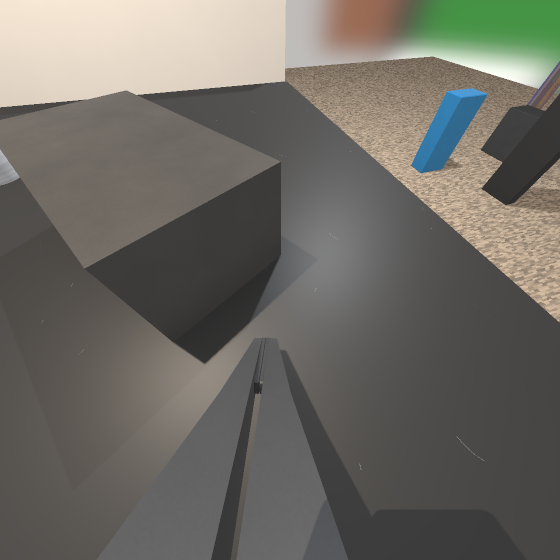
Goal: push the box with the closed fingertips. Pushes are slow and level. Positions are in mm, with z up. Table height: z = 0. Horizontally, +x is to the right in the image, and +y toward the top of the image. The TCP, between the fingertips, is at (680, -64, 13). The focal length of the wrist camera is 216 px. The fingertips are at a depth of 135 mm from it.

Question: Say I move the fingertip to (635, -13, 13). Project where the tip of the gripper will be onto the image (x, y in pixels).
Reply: (209, 276)

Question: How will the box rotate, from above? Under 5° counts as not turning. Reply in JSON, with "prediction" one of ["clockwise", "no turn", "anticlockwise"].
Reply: {"prediction": "no turn"}

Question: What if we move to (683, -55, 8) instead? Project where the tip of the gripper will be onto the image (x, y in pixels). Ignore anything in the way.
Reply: (270, 331)

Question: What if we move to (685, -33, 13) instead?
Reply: (274, 298)

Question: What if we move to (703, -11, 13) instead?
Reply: (298, 273)

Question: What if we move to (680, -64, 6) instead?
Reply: (266, 345)

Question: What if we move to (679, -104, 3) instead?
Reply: (262, 417)
